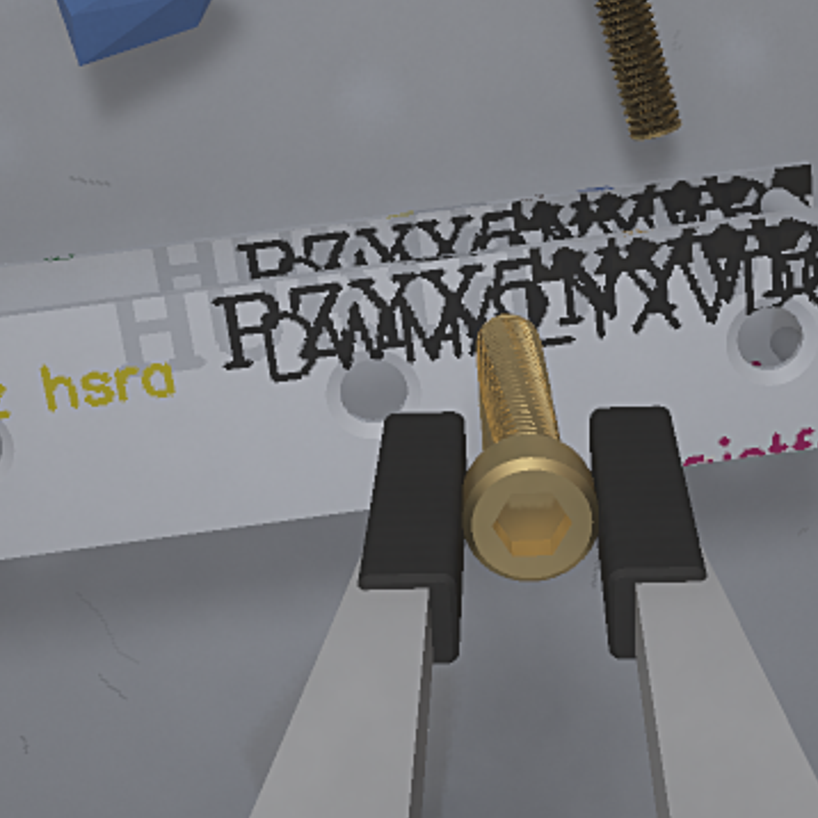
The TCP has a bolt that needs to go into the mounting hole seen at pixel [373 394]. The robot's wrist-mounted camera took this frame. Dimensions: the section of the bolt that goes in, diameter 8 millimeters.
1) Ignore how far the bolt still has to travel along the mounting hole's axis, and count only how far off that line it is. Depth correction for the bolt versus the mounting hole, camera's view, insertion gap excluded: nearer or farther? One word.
farther
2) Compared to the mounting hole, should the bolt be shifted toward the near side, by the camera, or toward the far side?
Toward the far side, 9.7 mm.
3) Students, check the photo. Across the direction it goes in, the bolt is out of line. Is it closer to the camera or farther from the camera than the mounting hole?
Closer
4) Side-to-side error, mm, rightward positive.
17.3 mm
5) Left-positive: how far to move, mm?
17.3 mm
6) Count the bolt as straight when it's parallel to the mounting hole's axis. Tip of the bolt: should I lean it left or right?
Left.
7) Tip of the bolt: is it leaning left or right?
Right.
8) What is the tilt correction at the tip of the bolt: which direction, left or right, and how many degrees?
Left, 2.0°
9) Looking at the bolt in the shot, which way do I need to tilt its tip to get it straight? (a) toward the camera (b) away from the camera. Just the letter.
b
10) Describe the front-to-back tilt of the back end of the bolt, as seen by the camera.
Leaning away from the camera
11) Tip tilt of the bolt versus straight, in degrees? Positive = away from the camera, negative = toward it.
-2.6°
